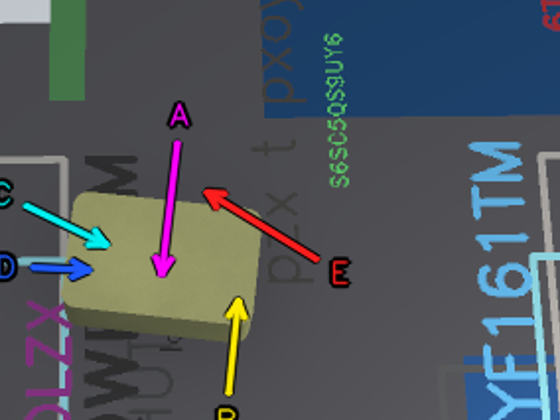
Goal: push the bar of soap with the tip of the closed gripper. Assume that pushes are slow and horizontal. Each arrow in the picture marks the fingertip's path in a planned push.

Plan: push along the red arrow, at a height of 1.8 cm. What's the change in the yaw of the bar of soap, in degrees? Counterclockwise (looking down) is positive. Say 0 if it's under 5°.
36
